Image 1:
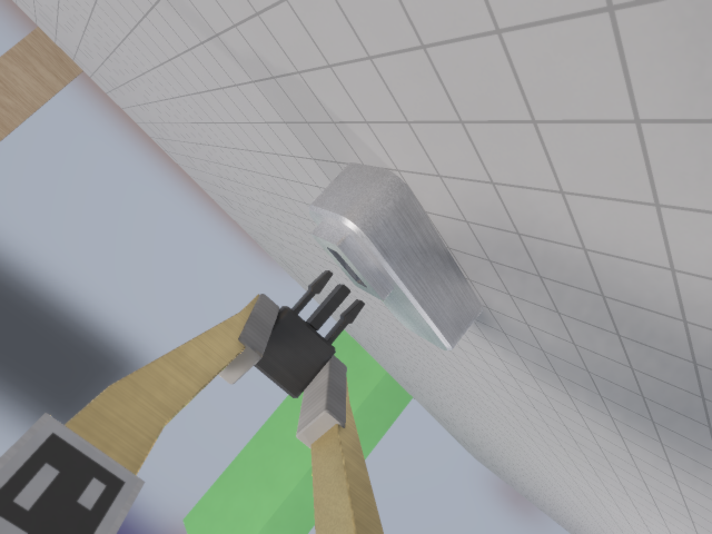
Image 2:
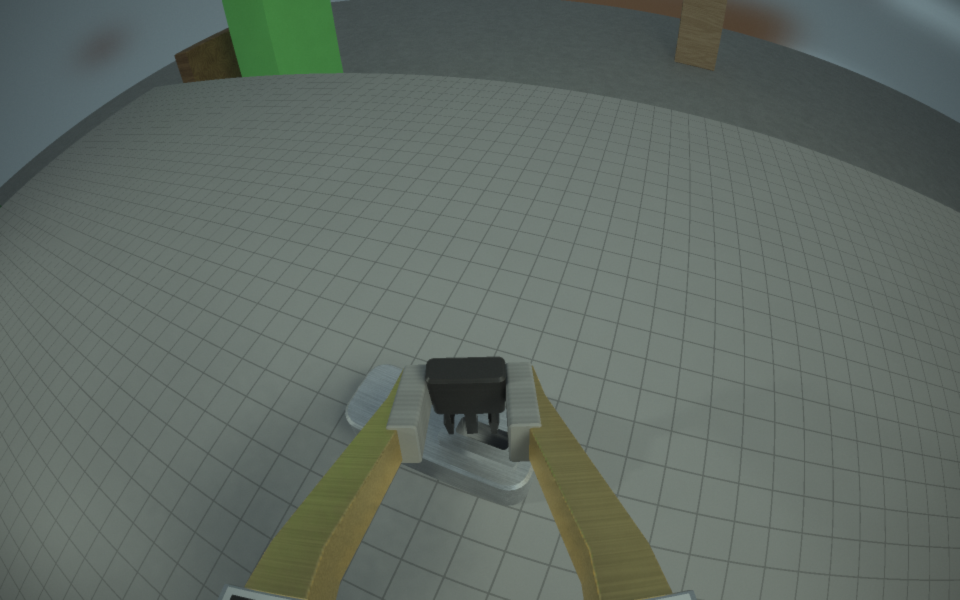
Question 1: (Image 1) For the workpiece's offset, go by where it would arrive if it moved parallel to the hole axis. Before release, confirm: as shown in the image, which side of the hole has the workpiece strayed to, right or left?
Right
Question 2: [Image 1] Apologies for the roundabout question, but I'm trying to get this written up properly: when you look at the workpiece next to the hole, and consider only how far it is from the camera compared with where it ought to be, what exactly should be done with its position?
Move it closer to the camera
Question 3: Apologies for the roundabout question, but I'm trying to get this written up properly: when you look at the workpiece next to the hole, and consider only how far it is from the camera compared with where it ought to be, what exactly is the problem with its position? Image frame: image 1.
It's too far from the camera
